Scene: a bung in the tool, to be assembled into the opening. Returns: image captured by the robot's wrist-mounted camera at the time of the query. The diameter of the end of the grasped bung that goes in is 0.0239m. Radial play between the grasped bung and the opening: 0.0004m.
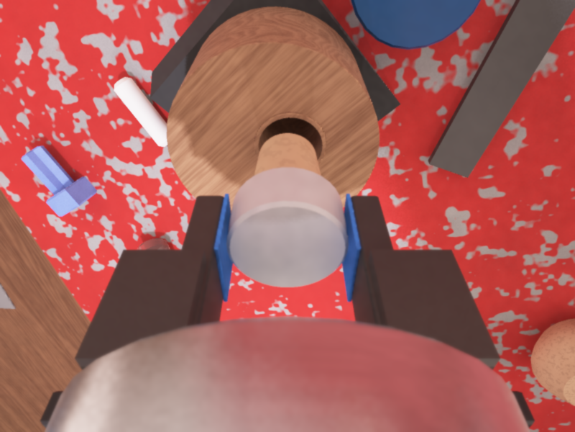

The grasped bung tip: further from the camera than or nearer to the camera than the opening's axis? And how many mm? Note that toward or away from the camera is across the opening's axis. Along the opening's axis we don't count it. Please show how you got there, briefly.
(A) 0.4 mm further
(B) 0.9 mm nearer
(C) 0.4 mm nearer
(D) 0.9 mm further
Tip at [287, 159], opening at [290, 147]
Gap along the axis ≈ 9.9 mm
Pushed straight in, it lands at [287, 144]
Its miss has a component of 2.1 px nearer to the camera
Scale that way ≈ 2.28 px/mm
Offset = 2.1 / 2.28 = 0.9 mm
Answer: B
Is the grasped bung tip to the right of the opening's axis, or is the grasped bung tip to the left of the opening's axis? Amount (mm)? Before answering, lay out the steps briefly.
Tip at [287, 159], opening at [290, 147]
Gap along the axis ≈ 9.9 mm
Pushed straight in, it lands at [287, 144]
Its miss has a component of 3.0 px to the left
Scale that way ≈ 2.6 px/mm
Offset = 3.0 / 2.6 = 1.2 mm
Answer: Left, 1.2 mm
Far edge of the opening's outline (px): [290, 173]
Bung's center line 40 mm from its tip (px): [287, 235]
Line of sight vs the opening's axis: 31°
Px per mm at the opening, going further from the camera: 2.3
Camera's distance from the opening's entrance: 14.9 cm
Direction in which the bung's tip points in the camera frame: [0.00, -0.66, 0.75]
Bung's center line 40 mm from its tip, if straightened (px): [287, 235]
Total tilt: 0°
